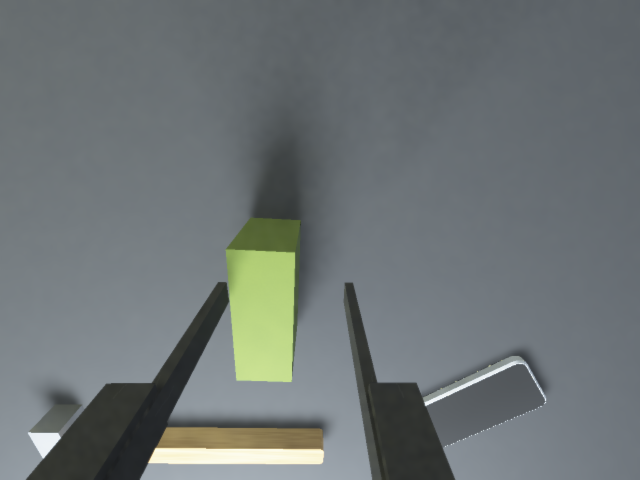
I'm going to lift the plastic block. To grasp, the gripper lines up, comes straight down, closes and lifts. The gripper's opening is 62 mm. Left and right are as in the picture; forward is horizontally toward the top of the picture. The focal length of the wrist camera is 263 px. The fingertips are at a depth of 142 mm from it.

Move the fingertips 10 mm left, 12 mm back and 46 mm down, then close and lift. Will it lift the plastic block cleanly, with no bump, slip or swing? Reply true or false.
true

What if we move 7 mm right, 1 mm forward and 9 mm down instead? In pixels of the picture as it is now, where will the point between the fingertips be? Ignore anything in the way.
(300, 280)

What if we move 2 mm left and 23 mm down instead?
(287, 270)

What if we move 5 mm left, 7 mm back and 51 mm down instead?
(286, 260)

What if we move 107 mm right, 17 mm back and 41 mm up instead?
(531, 375)

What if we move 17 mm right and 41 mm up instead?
(318, 348)

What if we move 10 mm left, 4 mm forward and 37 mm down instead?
(277, 254)

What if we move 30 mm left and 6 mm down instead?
(233, 285)

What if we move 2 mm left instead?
(282, 291)
